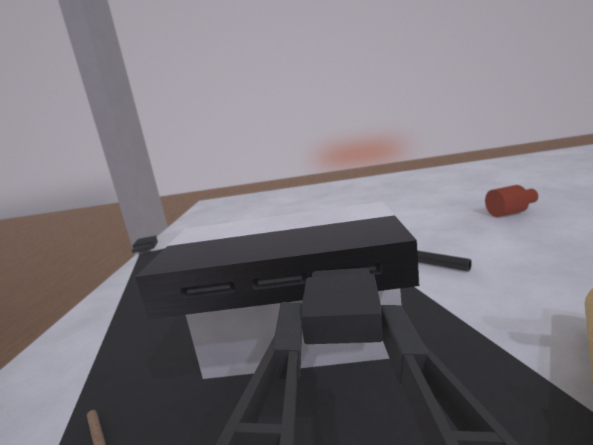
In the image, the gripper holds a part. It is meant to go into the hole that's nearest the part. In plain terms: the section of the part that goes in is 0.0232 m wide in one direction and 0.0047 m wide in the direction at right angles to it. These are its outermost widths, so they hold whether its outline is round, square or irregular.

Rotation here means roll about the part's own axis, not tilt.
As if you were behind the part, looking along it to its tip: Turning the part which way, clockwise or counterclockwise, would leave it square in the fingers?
clockwise

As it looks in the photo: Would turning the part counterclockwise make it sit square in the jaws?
no

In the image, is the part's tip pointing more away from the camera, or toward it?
away

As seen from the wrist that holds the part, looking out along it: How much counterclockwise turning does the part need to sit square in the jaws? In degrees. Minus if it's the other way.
-7
